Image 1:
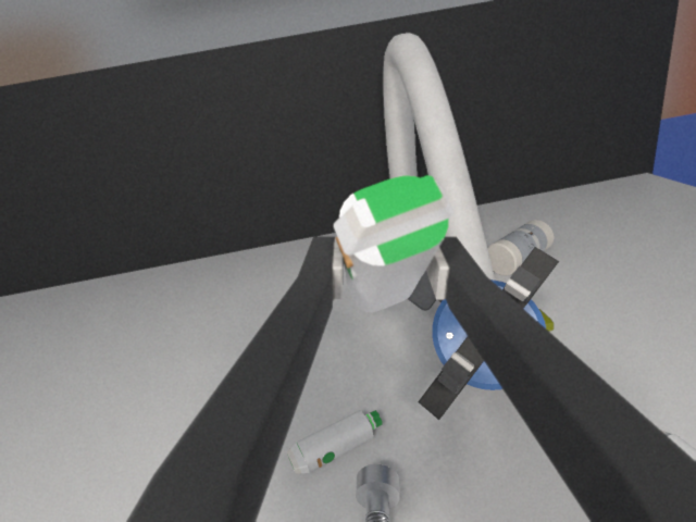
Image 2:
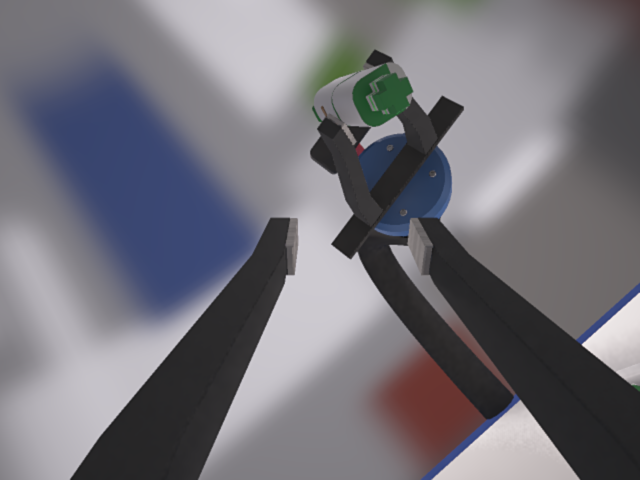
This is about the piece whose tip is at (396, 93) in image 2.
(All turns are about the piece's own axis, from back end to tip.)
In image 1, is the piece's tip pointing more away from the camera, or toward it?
Away
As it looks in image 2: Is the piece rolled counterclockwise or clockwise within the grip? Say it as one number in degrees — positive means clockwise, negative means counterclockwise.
22
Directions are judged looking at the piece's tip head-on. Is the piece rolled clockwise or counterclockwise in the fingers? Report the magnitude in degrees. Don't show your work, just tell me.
Clockwise, 22 deg
